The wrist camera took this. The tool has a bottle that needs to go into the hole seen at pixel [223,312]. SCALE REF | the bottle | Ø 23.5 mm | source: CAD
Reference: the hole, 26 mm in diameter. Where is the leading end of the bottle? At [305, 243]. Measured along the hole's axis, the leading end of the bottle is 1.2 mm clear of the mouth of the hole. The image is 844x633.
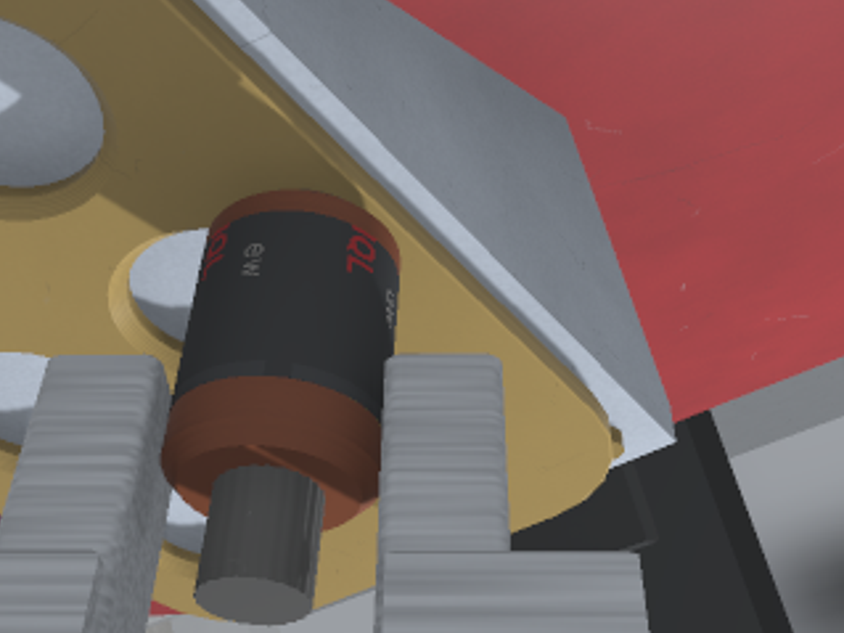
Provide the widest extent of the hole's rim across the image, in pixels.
200
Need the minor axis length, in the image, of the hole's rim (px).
133
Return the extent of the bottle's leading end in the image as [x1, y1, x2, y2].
[226, 188, 385, 292]
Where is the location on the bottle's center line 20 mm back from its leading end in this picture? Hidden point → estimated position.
[285, 380]
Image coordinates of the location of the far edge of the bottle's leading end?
[296, 291]
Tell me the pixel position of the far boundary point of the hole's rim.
[216, 374]
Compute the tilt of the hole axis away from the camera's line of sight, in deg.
47.9
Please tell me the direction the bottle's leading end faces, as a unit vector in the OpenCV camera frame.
[0.05, -0.79, 0.61]
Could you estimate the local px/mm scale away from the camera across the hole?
5.1
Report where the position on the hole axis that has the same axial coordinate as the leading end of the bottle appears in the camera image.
[222, 318]
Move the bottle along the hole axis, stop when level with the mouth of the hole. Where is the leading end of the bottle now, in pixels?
[306, 236]
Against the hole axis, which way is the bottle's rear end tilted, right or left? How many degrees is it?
1.1° left
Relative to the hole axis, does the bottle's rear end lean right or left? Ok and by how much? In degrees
1.1° left
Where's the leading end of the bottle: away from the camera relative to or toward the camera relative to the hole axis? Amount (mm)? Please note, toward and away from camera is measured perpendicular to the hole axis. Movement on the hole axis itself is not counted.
15.7 mm toward
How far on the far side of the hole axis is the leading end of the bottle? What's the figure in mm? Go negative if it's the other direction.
-15.7
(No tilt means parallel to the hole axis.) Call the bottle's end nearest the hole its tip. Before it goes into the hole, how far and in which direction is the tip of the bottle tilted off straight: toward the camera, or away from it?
6.3° toward the camera
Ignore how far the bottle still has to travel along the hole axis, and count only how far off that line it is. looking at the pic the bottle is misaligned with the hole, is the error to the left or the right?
to the right
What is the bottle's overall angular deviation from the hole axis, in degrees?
6.4
